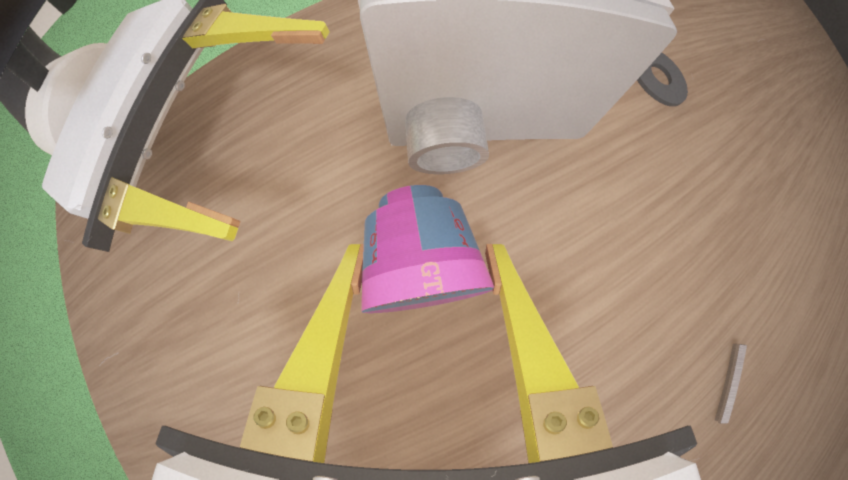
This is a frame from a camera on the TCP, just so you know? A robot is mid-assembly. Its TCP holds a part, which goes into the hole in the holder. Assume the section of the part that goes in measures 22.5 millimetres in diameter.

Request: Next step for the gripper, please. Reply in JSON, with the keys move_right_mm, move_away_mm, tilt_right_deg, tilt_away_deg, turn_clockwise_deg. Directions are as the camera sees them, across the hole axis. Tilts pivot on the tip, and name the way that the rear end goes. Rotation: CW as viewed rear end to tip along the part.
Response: {"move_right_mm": 14.7, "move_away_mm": 0.4, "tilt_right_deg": -5, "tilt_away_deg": 6, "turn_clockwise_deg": 0}
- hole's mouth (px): x=448, y=160
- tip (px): x=410, y=198
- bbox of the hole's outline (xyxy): [417, 146, 480, 171]
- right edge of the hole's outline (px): x=480, y=157
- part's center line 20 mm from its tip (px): x=420, y=254
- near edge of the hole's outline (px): x=449, y=146
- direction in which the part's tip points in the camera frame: [-0.17, -0.95, 0.26]
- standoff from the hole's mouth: 13.3 mm
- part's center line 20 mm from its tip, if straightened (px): x=414, y=256
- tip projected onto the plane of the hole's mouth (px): x=407, y=163
